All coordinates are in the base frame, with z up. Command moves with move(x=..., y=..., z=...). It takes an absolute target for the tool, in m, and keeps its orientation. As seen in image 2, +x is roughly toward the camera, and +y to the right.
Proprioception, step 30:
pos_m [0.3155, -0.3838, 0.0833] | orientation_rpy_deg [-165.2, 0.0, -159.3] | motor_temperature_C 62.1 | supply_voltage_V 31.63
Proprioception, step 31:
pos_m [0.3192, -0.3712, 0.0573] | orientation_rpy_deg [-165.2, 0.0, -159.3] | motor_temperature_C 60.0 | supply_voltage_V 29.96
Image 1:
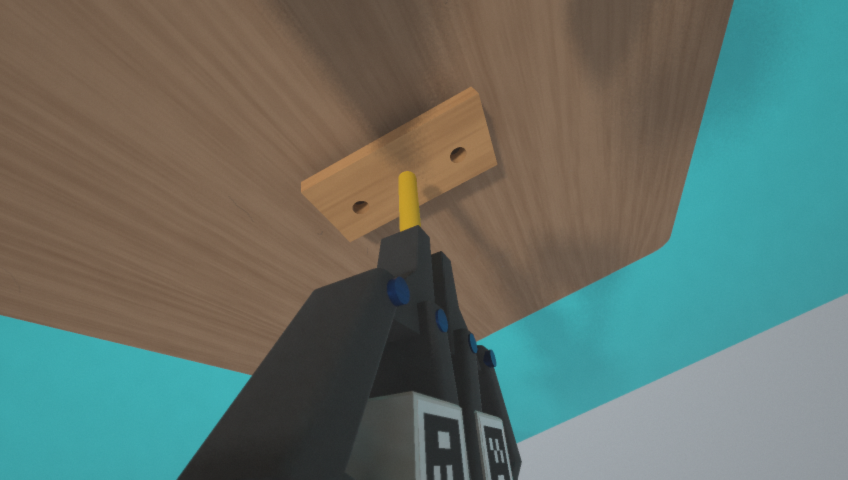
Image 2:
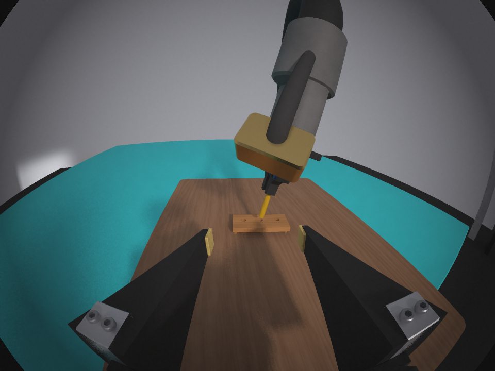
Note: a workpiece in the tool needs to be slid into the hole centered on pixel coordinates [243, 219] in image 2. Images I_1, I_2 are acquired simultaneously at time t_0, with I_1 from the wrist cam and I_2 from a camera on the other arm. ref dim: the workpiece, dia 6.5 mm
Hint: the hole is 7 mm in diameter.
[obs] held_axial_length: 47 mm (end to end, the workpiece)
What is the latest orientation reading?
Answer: [-165.2, 0.0, -159.3]

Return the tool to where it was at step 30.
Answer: move(x=0.3155, y=-0.3838, z=0.0833)
